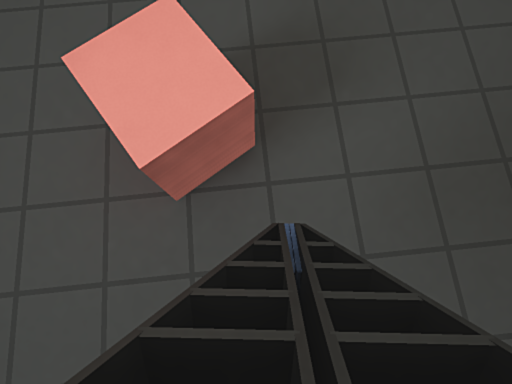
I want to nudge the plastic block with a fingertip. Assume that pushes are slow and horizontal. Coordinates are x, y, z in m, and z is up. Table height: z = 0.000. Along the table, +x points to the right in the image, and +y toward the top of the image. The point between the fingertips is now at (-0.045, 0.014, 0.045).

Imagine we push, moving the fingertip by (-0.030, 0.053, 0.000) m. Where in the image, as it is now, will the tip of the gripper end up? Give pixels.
(202, 98)

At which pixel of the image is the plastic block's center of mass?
(173, 108)

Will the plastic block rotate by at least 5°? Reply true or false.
true

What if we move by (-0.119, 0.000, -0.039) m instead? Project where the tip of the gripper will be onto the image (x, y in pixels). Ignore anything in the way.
(18, 249)

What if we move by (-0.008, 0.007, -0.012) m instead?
(263, 224)

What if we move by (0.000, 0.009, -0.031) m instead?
(280, 225)

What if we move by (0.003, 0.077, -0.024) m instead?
(284, 80)
